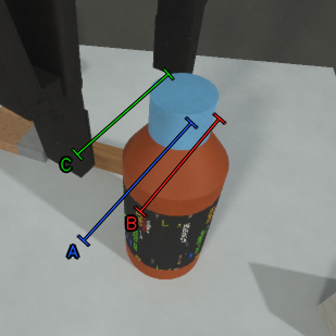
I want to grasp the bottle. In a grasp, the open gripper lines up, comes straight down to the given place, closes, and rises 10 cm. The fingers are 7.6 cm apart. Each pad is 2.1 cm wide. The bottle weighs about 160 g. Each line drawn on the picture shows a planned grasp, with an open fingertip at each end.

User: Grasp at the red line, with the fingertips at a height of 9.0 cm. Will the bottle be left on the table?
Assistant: No
